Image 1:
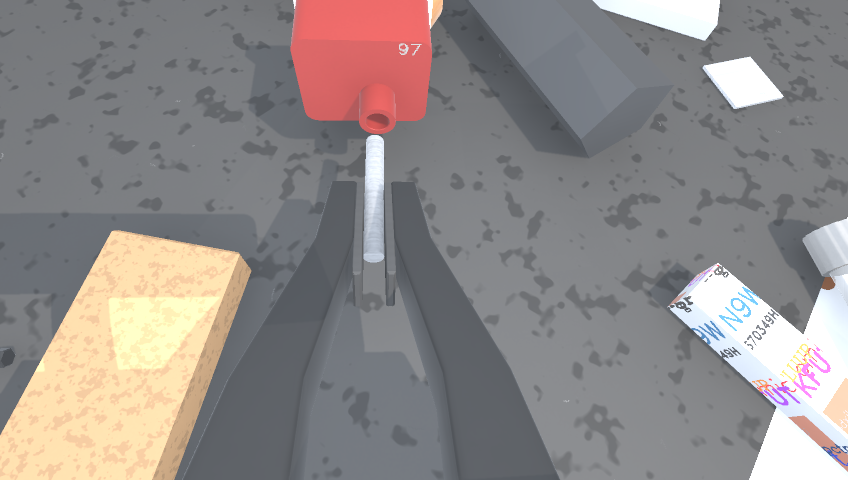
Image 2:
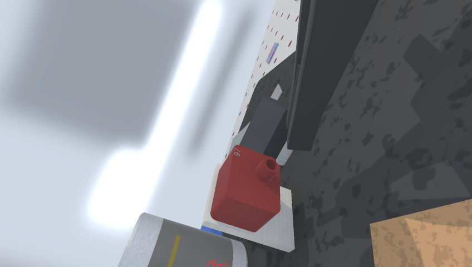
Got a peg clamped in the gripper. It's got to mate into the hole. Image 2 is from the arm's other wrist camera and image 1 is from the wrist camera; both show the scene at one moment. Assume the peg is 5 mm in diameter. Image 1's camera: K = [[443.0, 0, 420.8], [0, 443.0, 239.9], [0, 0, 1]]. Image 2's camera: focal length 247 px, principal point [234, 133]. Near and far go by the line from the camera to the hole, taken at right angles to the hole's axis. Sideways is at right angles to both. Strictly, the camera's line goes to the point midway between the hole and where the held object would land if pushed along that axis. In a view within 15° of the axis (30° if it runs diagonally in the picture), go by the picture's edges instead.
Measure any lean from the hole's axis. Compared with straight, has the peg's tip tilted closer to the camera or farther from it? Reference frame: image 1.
Farther from the camera.
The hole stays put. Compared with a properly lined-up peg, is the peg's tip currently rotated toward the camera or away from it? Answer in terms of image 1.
The tip is rotated 10° away from the camera.
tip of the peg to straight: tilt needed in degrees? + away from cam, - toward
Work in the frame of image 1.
-10°
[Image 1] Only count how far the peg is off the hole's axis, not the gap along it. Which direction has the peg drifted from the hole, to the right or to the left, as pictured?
It has drifted to the left.
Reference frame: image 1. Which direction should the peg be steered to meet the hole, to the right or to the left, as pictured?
It should be steered to the right.
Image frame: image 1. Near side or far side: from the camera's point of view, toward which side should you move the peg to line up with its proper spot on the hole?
Near side
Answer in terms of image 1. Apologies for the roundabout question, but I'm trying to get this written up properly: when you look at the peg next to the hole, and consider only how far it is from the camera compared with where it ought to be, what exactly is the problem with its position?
It's too far from the camera
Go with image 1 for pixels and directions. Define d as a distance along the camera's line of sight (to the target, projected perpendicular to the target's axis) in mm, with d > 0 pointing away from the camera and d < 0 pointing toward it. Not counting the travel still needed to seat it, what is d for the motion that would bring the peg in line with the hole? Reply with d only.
-2
